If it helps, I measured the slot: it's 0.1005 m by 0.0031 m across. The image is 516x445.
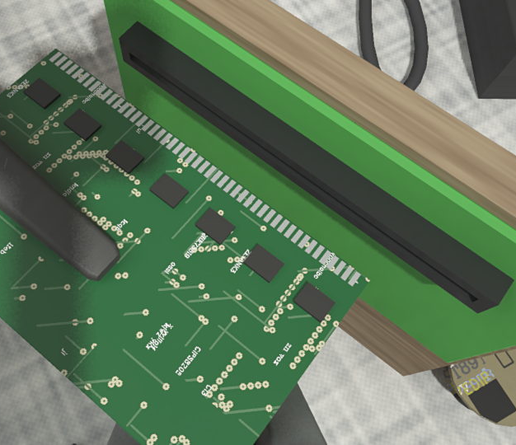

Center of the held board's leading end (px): (201, 156)
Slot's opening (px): (288, 168)
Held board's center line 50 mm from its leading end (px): (55, 309)
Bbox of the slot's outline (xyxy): [132, 54, 473, 299]
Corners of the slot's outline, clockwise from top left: (132, 54), (473, 295), (467, 299), (133, 62)
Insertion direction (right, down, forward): [0.63, -0.72, 0.28]
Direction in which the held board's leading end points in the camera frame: [0.63, -0.70, 0.34]
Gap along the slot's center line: 9.0 mm
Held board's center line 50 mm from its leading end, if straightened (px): (58, 312)
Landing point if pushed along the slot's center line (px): (223, 132)

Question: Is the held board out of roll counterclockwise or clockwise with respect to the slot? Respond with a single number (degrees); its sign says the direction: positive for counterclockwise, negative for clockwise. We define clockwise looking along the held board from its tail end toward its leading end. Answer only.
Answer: -0.7

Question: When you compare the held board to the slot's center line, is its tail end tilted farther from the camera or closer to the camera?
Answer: Closer

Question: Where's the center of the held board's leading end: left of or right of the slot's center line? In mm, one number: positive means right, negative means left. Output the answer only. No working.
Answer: -17.5

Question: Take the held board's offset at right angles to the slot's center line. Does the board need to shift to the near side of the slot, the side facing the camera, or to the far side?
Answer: near

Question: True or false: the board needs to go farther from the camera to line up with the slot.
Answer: False
